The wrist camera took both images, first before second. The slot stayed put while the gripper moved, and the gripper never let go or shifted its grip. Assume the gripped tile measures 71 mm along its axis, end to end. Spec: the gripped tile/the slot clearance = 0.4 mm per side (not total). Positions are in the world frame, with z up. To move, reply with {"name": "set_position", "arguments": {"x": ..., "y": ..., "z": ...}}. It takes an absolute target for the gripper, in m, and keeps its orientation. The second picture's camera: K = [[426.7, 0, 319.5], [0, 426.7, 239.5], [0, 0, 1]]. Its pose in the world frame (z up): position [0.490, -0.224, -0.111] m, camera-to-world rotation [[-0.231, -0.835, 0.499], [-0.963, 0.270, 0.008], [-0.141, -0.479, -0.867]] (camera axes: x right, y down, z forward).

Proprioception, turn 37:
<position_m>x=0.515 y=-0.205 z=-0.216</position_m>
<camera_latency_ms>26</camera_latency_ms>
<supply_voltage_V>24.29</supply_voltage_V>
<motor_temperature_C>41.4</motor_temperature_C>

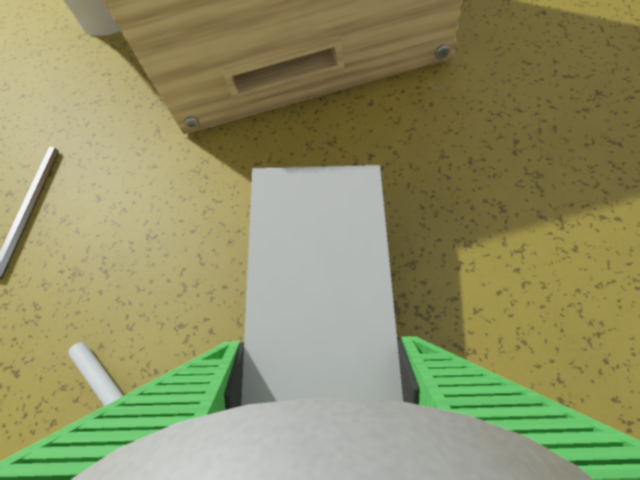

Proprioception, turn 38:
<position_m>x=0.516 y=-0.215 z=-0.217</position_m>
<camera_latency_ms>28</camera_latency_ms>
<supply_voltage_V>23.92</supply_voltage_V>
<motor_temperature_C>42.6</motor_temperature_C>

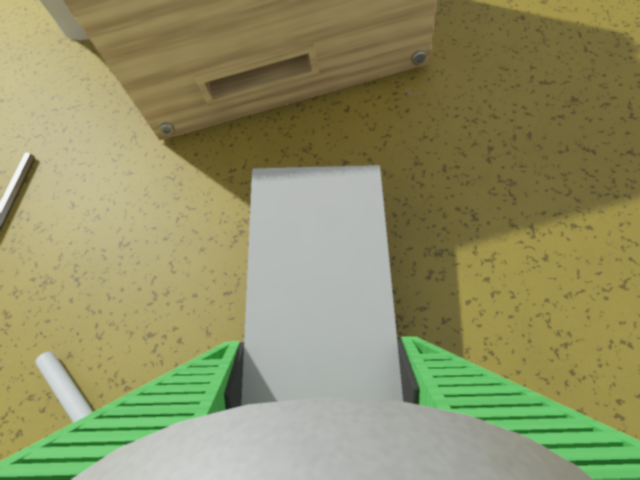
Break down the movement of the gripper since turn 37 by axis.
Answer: x=0.001 y=-0.010 z=-0.001

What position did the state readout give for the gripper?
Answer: x=0.516 y=-0.215 z=-0.217
